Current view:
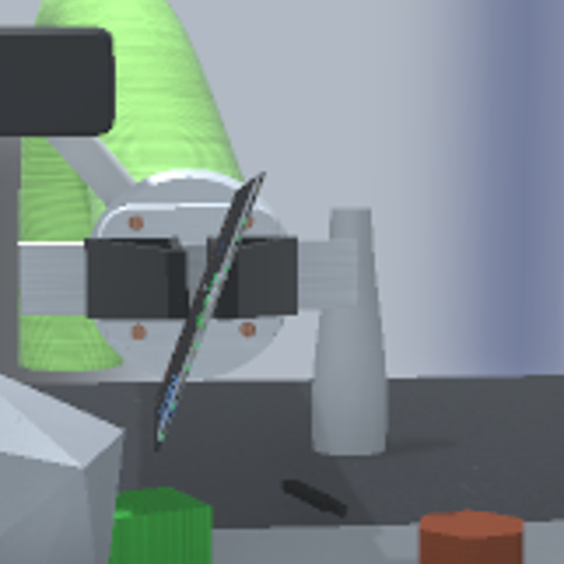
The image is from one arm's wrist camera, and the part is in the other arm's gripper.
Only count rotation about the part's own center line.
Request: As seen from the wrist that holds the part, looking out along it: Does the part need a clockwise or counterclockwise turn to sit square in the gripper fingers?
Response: clockwise
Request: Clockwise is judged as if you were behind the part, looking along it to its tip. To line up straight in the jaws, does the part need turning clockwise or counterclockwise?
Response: clockwise
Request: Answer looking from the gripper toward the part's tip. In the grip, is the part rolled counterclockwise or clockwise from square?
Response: counterclockwise
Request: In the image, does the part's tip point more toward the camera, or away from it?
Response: toward
